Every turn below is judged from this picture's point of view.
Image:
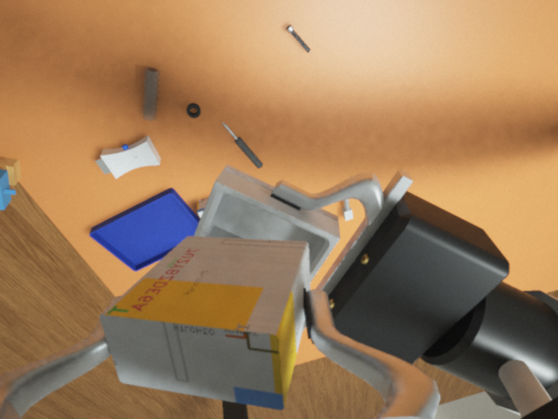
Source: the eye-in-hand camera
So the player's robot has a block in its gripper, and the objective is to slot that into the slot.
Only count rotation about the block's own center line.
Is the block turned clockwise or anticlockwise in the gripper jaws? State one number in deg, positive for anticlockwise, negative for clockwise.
4

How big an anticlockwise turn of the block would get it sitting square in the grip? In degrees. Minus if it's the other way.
-4
